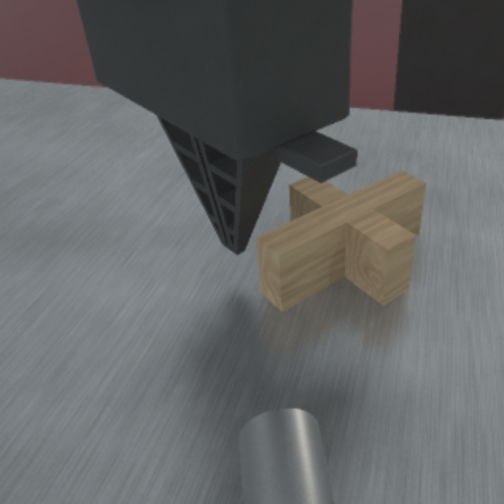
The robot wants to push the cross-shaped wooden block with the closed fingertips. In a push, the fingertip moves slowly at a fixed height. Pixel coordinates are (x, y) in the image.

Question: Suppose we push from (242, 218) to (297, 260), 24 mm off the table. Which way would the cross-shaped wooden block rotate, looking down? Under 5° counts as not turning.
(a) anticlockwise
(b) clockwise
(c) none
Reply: a

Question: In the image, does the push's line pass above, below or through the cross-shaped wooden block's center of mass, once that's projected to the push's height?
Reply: Below it

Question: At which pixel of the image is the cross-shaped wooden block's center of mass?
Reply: (346, 235)

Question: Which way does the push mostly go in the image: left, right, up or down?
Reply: right
